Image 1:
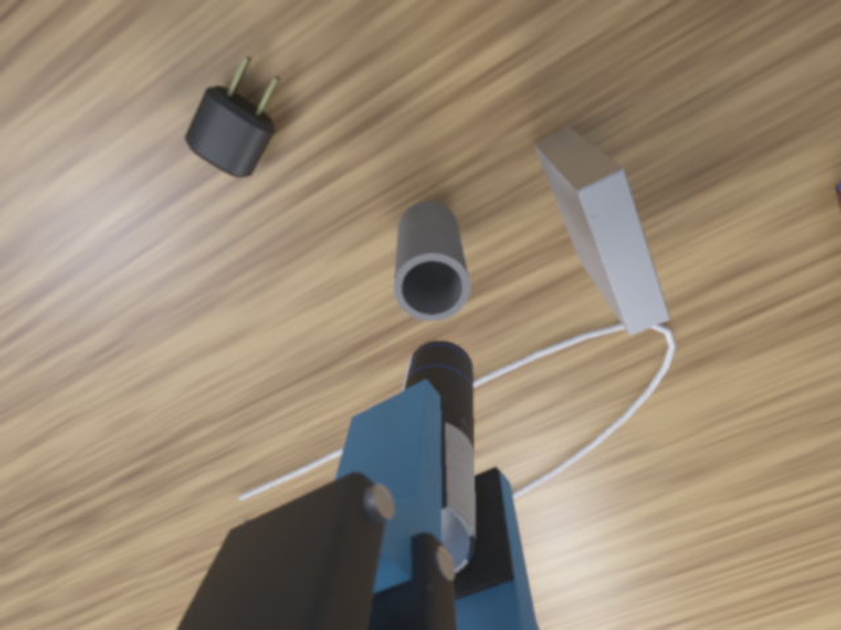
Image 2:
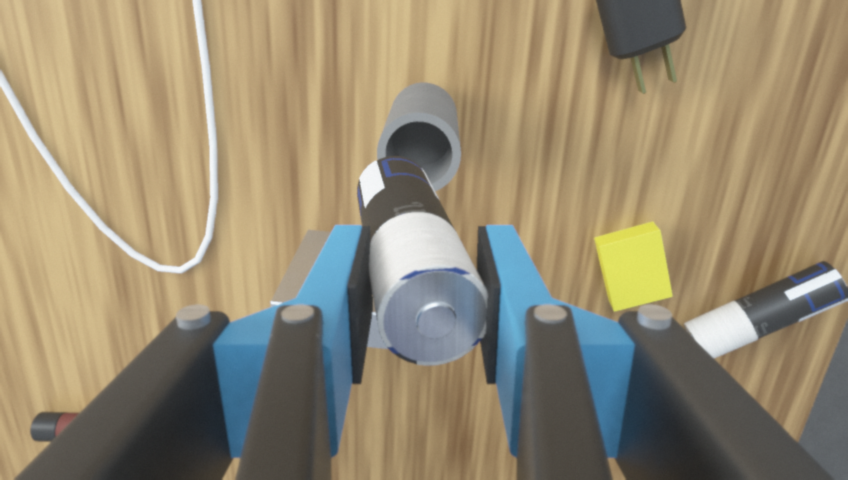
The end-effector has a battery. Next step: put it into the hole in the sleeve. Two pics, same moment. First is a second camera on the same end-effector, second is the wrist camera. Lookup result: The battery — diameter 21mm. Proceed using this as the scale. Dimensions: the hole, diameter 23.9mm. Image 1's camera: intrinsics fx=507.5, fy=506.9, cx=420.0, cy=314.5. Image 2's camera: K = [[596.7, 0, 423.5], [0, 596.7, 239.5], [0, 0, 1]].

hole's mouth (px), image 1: (431, 288)
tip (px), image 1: (440, 369)
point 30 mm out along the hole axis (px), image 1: (434, 330)
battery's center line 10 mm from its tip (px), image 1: (438, 385)
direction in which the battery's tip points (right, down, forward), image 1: [0.09, -0.38, 0.92]
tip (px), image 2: (393, 191)
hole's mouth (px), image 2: (418, 154)
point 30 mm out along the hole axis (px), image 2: (415, 181)
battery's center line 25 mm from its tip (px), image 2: (404, 224)
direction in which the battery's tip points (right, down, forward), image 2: [-0.15, -0.40, 0.90]
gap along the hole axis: 44.4 mm
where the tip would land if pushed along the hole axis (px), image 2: (402, 148)
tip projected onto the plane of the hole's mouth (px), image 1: (435, 301)

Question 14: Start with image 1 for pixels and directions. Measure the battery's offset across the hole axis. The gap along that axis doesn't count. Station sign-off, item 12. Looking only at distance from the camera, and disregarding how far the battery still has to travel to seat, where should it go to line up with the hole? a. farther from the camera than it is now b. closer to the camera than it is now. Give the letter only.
b

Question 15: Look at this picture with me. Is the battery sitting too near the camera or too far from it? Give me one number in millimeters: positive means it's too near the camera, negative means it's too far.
-5.9 mm

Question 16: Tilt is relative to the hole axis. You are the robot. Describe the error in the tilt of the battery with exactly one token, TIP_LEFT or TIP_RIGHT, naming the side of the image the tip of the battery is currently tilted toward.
TIP_RIGHT

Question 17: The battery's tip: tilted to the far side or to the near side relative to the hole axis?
far side

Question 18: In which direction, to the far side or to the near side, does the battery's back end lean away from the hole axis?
near side

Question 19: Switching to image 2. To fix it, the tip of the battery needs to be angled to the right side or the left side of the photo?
It needs to be angled to the right side.

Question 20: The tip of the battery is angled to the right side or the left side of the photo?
It is angled to the left side.
